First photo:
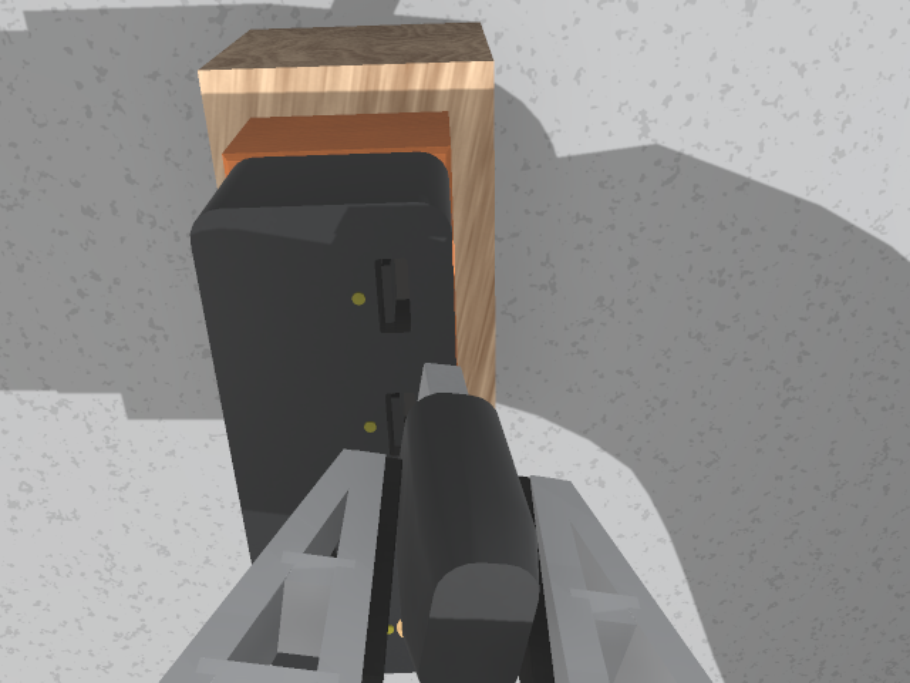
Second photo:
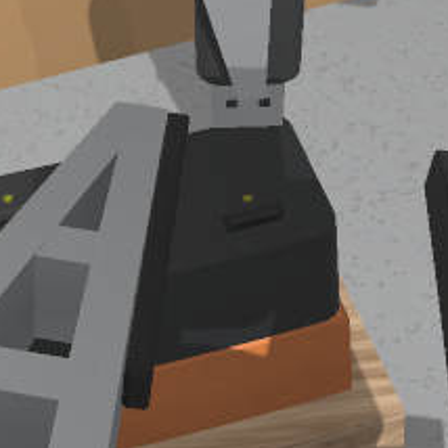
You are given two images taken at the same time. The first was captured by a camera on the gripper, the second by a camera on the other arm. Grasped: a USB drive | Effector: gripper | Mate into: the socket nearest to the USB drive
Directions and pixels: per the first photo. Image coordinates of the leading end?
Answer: [434, 408]

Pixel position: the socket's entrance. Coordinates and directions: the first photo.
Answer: [393, 296]

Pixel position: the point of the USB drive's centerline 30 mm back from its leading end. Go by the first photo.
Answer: [465, 570]

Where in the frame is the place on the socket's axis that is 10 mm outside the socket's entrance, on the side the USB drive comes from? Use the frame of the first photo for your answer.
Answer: [390, 327]

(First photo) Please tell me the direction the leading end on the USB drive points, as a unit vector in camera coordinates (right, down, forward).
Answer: [-0.11, -0.40, 0.91]

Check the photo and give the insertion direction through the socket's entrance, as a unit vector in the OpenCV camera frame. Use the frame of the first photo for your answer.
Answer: [-0.02, -0.48, 0.88]

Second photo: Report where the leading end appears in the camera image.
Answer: [246, 118]

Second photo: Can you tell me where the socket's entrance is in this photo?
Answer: [255, 217]

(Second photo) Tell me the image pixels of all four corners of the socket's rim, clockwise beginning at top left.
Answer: [221, 216], [282, 200], [289, 217], [227, 233]

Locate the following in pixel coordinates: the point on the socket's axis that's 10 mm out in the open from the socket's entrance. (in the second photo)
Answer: [250, 179]

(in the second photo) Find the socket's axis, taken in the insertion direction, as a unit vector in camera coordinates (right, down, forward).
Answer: [0.05, 0.84, 0.54]

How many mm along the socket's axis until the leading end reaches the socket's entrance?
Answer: 30.2 mm

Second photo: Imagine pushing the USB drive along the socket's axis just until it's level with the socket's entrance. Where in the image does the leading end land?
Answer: [260, 239]

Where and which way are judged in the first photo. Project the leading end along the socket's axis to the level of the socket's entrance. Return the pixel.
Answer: [434, 299]

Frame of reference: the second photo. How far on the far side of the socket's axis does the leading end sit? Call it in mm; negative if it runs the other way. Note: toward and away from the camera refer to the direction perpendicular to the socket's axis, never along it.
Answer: -6.2

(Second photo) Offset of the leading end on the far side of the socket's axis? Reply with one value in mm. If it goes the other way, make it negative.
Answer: -6.2

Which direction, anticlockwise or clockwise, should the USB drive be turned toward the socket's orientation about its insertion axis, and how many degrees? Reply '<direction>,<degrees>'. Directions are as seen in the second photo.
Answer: anticlockwise,12

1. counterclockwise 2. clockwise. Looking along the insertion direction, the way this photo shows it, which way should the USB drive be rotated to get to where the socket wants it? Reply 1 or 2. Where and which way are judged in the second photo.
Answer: 1

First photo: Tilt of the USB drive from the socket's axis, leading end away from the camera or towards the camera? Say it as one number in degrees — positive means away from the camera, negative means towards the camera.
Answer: 5

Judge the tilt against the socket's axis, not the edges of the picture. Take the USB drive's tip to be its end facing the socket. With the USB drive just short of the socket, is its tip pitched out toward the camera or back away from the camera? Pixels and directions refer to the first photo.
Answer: Back away from the camera

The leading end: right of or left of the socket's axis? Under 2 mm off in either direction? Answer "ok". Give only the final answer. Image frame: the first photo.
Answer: right
